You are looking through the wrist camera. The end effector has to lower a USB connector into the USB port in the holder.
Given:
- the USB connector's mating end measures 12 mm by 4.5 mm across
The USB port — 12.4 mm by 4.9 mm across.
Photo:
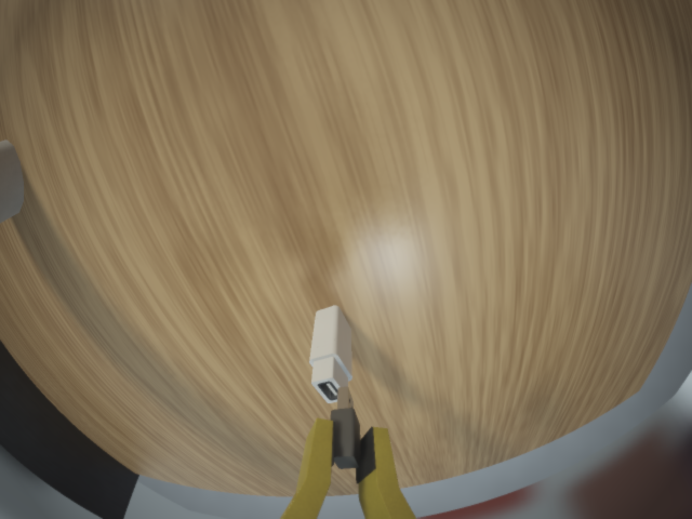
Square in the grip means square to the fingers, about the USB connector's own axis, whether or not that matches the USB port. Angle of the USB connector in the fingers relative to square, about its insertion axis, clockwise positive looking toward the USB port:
-30°
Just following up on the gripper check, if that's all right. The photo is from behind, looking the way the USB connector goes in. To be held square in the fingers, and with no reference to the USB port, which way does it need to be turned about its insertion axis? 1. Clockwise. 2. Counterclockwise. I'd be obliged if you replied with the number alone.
1
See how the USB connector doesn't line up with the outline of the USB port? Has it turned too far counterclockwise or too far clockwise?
clockwise
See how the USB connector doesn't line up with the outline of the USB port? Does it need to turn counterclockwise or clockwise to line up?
counterclockwise
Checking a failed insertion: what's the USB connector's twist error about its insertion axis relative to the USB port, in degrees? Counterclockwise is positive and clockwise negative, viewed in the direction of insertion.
-11°
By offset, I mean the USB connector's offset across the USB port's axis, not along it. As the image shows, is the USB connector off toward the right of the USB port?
Yes
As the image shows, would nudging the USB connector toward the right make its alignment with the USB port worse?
Yes
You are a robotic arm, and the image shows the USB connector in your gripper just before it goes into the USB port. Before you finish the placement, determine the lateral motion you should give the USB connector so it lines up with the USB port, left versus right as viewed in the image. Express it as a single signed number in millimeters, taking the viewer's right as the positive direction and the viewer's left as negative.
-6.9 mm
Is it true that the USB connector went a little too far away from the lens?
No
